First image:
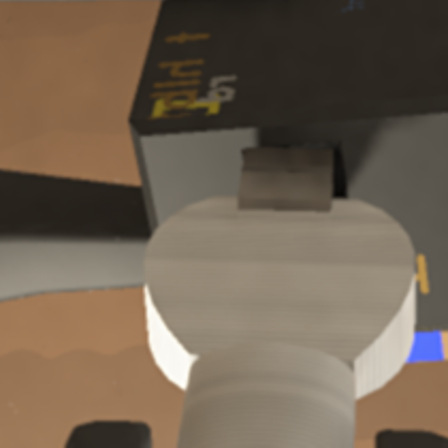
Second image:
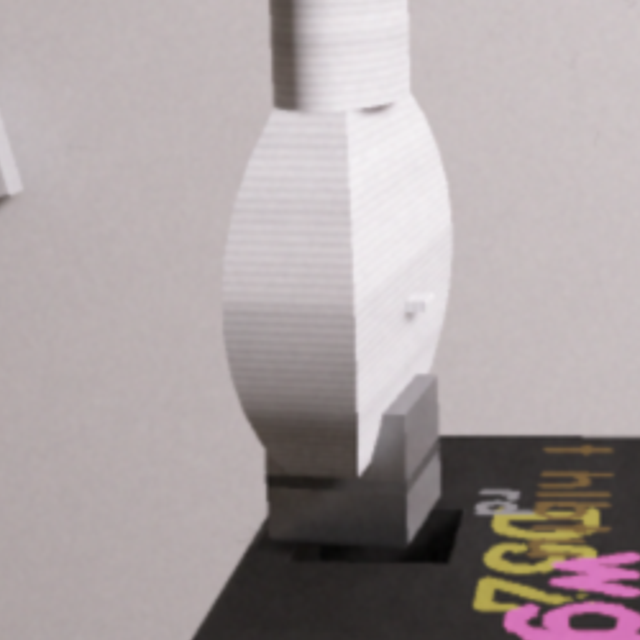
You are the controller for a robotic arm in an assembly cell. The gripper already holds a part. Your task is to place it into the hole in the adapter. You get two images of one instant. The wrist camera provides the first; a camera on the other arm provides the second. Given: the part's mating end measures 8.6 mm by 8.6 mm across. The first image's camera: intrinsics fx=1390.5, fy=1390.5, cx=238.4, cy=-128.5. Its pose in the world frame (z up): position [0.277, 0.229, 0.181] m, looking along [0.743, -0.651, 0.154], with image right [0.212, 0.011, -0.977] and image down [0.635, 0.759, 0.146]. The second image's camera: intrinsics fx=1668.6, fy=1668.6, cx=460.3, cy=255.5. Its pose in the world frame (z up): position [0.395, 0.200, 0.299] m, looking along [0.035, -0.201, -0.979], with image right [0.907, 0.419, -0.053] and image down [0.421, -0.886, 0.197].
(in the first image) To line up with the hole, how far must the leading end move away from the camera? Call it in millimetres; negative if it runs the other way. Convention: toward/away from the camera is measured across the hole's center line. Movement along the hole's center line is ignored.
1.2
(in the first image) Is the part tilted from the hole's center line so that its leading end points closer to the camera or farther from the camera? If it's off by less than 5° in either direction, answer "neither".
neither
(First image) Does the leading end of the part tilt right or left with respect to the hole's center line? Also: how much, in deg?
0°
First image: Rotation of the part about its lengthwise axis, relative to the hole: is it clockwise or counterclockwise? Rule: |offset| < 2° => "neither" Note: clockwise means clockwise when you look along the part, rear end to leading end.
Clockwise
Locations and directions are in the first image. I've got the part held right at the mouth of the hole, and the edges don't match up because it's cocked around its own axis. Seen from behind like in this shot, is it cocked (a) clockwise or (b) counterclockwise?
a
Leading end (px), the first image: x=290, y=182
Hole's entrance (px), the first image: x=297, y=186
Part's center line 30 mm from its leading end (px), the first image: x=268, y=412
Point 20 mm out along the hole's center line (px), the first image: x=286, y=326
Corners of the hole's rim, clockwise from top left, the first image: x=243, y=150, x=339, y=143, x=350, y=222, x=256, y=228
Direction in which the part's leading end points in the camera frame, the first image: [0.09, -0.41, 0.91]
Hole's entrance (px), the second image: x=379, y=532
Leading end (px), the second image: x=357, y=520
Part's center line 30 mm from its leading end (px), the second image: x=341, y=33
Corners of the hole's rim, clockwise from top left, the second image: x=317, y=505, x=464, y=506, x=447, y=562, x=288, y=560
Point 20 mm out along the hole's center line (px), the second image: x=368, y=216
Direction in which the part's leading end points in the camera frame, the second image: [0.02, 0.98, 0.21]
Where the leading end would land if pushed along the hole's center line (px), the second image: x=357, y=535
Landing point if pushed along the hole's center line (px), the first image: x=290, y=176
